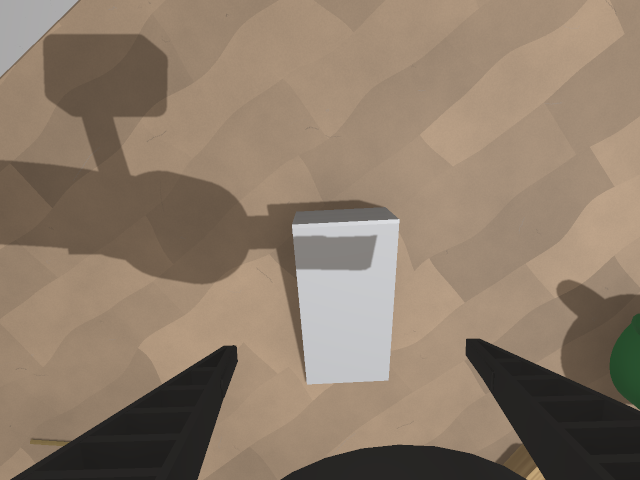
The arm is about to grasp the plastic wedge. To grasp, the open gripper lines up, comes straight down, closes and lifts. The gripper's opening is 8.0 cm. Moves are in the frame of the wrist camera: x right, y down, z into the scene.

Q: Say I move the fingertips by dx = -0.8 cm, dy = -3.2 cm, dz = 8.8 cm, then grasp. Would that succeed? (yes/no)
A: yes

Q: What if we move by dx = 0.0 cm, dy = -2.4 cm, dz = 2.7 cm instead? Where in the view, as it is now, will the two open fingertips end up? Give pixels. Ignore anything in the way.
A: [250, 278] and [442, 272]
